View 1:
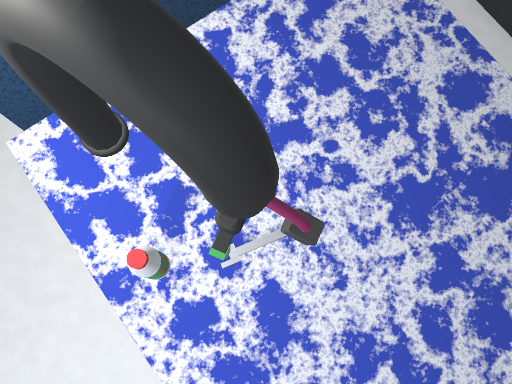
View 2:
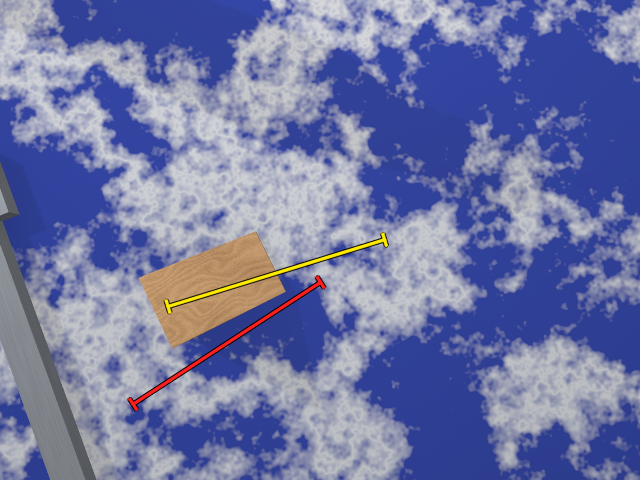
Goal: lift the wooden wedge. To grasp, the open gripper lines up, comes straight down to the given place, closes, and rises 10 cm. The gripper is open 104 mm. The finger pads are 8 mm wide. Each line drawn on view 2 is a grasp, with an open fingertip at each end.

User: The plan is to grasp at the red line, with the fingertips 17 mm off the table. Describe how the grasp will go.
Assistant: The fingers miss it, and close on air.
